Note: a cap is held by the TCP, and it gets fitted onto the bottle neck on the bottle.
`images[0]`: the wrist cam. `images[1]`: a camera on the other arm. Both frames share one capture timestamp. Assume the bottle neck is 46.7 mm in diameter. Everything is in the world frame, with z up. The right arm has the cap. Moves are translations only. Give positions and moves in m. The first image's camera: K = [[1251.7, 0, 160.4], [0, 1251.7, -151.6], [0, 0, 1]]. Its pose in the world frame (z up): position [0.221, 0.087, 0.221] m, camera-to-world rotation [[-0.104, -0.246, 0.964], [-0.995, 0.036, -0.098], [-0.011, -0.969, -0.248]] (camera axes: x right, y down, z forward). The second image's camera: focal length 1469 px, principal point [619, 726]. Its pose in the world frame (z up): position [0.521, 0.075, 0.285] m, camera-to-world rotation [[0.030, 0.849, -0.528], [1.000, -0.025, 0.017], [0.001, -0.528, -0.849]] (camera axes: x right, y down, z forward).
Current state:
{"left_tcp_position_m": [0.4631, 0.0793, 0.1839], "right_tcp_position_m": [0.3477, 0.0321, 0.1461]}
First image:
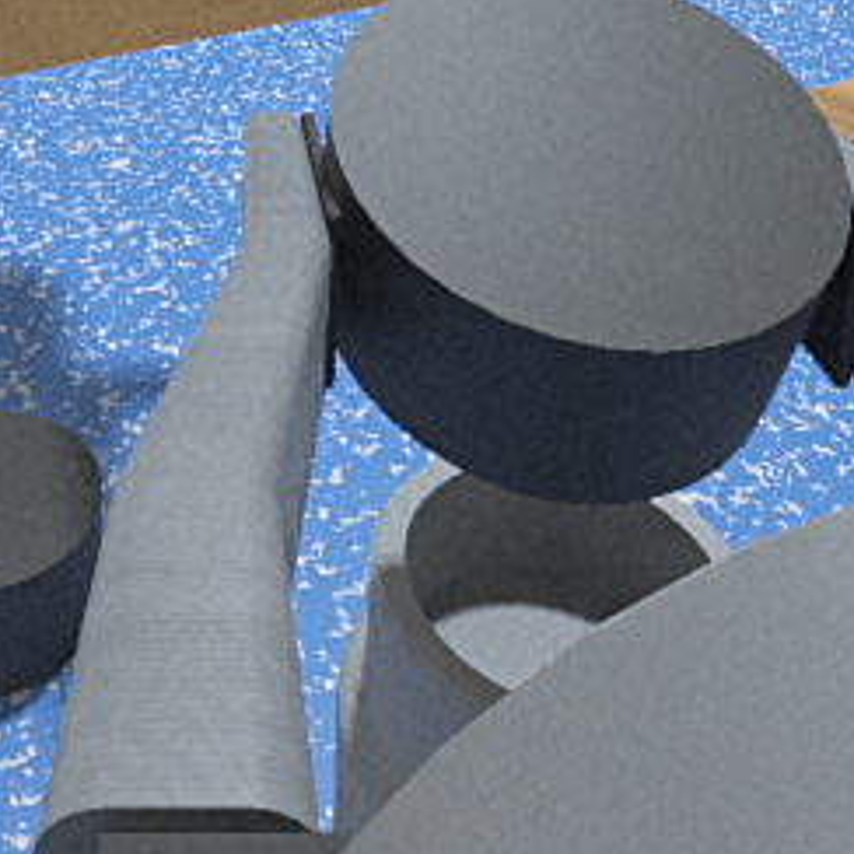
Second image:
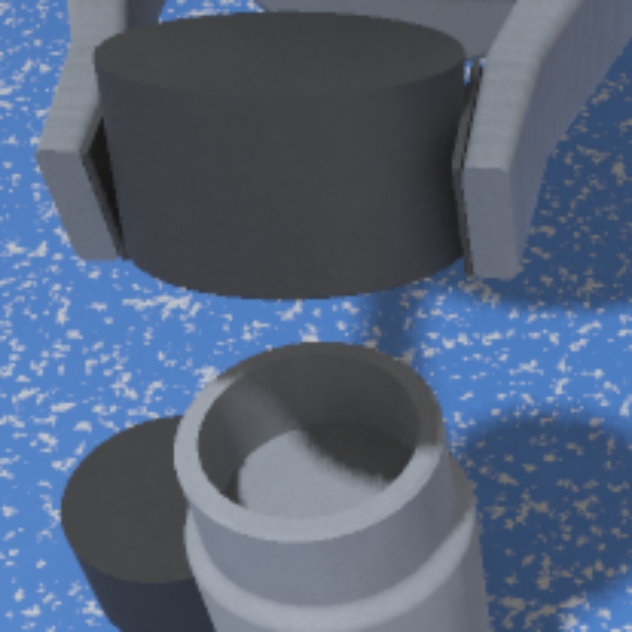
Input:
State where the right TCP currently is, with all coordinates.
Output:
[0.3477, 0.0321, 0.1461]
